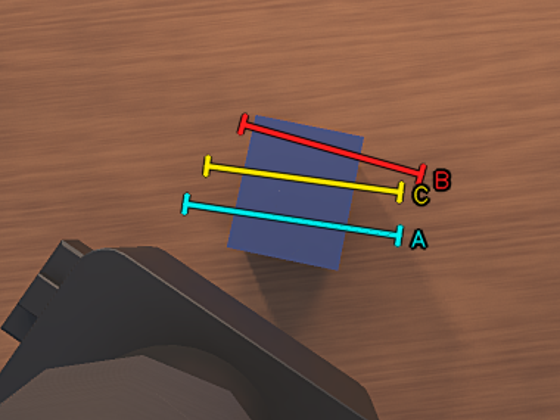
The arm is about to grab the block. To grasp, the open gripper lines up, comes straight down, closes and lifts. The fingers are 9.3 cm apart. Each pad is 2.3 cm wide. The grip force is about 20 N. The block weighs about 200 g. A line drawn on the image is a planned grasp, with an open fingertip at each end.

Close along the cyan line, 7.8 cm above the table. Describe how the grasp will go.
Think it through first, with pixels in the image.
Open fingertips: (185, 203) and (398, 235)
Way in: clear.
Between the pads: nothing. They close 0.2 cm short of it.
Answer: The fingers miss it, and close on air.
